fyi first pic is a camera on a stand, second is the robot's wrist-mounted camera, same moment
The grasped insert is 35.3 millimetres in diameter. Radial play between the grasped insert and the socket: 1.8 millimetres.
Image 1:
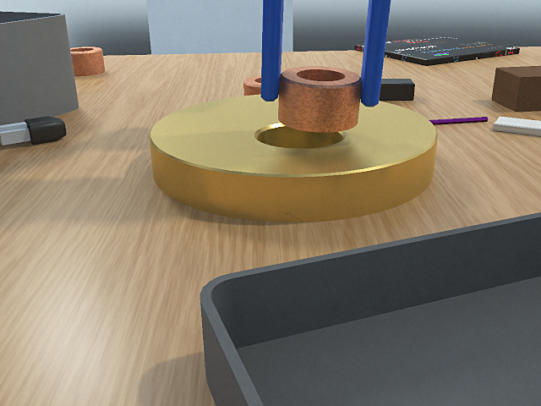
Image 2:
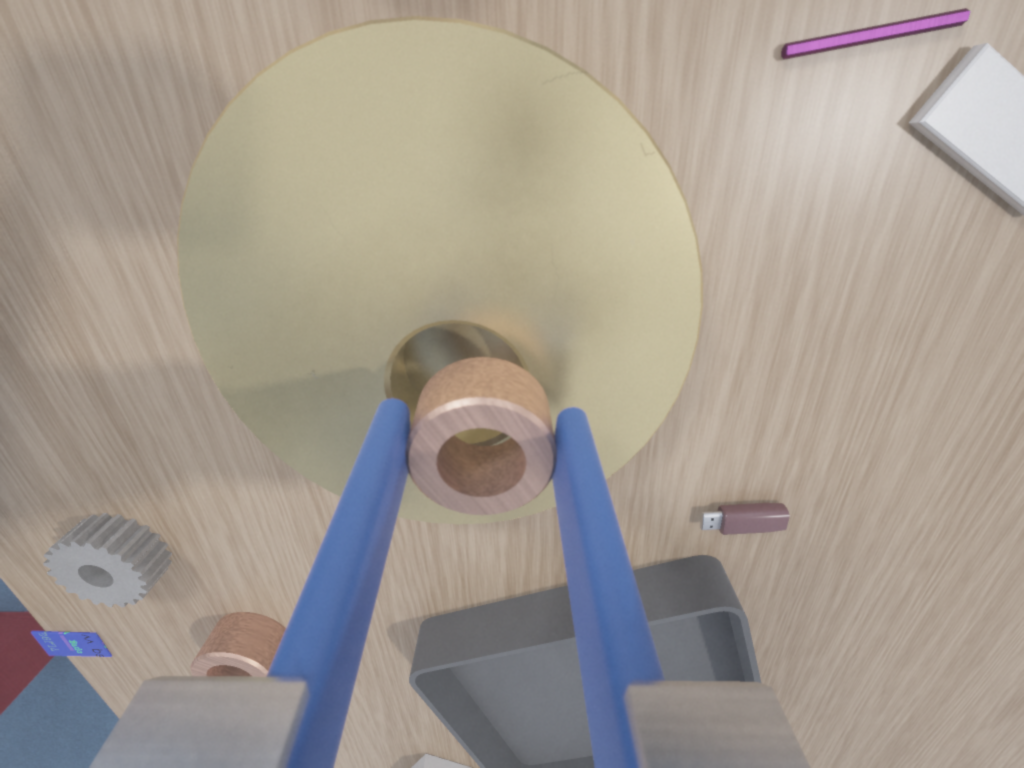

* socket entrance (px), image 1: [299, 134]
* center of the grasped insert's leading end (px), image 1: [317, 119]
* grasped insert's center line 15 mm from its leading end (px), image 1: [320, 85]
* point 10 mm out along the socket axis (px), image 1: [300, 112]
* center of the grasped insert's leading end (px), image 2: [483, 415]
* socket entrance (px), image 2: [458, 390]
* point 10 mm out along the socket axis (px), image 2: [453, 408]
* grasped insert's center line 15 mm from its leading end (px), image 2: [482, 451]
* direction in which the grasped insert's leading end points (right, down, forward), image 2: [-0.03, -0.51, 0.86]
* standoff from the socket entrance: 7.8 mm
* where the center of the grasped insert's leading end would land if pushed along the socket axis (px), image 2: [485, 401]
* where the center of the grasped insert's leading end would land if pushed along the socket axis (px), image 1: [317, 136]
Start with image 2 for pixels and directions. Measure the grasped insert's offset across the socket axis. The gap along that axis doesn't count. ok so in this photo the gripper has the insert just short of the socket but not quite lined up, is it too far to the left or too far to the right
too far to the right
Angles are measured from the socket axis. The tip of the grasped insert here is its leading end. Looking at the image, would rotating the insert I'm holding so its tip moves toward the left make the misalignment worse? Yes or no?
Yes
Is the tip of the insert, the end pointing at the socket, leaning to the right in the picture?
No
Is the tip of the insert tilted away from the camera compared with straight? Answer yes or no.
no
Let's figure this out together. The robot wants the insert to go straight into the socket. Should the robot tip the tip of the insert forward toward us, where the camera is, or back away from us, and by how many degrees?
Back away from us, 2 degrees.
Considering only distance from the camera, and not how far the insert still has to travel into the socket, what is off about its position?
It is too far from the camera
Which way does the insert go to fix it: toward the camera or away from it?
Toward the camera, 1.7 mm.
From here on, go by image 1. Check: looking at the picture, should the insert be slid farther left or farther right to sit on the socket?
Farther left
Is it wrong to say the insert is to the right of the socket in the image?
No
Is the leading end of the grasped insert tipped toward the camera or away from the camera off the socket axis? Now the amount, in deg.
away, 3°
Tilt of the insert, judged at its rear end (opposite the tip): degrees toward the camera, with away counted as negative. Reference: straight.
3°
